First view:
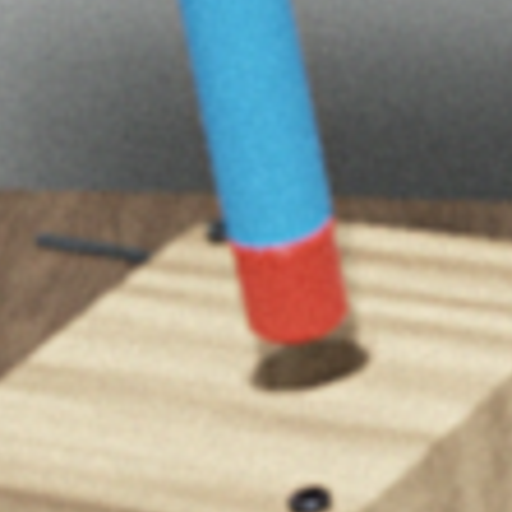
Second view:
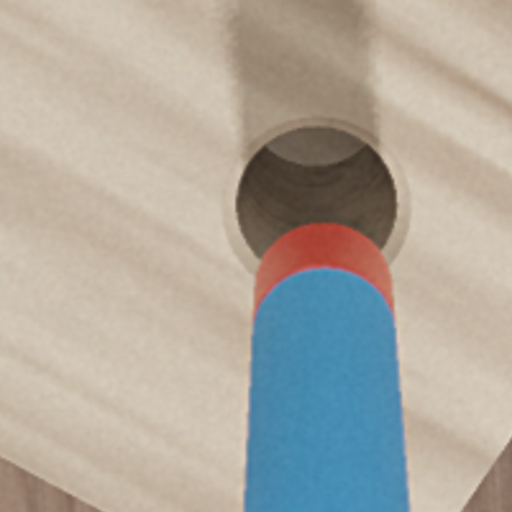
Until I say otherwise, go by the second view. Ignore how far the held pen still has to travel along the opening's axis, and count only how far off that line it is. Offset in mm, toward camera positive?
-4.3 mm

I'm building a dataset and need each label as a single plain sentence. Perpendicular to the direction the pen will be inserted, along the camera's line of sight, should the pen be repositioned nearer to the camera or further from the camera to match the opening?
It should be repositioned nearer to the camera.
